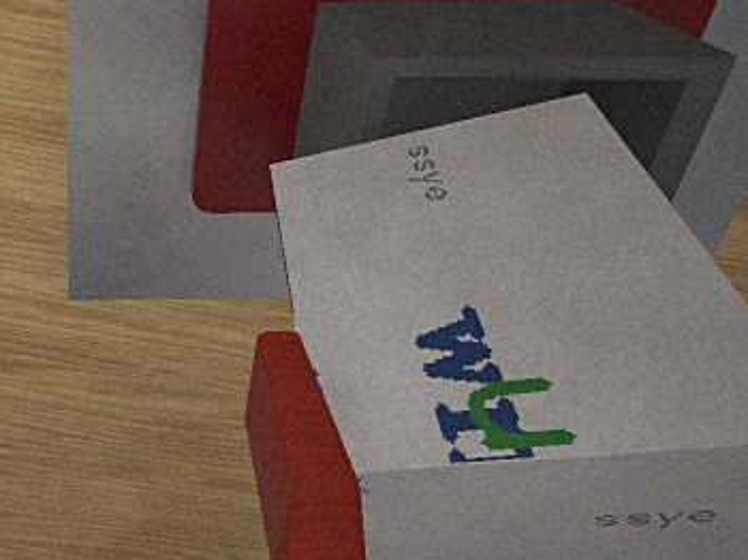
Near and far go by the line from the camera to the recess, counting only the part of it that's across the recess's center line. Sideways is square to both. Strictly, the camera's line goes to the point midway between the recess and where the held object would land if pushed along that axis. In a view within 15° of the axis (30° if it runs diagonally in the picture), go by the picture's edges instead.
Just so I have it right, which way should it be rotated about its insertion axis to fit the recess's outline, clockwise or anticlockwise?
Clockwise
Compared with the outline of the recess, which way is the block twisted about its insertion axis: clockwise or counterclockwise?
It's twisted counterclockwise.
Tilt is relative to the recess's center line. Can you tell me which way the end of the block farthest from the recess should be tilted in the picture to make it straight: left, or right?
Right
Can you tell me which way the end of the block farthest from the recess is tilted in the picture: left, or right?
Left
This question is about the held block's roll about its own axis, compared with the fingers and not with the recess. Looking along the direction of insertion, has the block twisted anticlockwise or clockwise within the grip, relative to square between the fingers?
anticlockwise
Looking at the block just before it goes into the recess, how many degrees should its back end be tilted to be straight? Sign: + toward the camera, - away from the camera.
+3.3°
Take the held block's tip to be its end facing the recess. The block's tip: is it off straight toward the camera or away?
Toward, by 3.3°.
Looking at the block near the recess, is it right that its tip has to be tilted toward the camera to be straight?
No
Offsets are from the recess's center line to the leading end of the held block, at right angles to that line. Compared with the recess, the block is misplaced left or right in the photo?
Left
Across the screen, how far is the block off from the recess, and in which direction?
16.7 mm to the left
